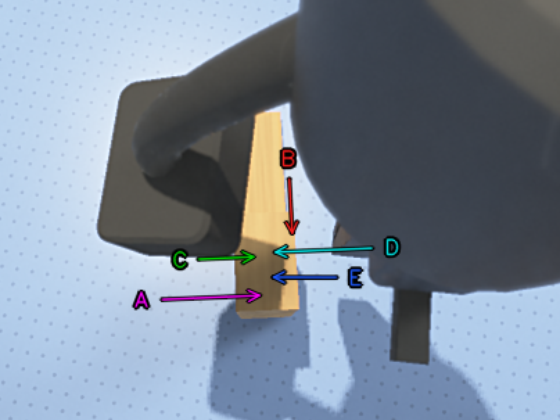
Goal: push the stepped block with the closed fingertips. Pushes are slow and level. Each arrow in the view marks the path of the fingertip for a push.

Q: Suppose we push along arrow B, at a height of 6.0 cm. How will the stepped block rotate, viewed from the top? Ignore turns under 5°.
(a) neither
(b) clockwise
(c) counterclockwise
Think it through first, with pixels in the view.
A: The push goes from (289, 178) to (292, 233).
In the view, it goes mostly down.
The center of mass is at (263, 250). Projected to the push's height, it's at (263, 239).
The push's line passes right of the center of mass.
Pushing down, right of the center of mass, turns it clockwise.
Answer: b
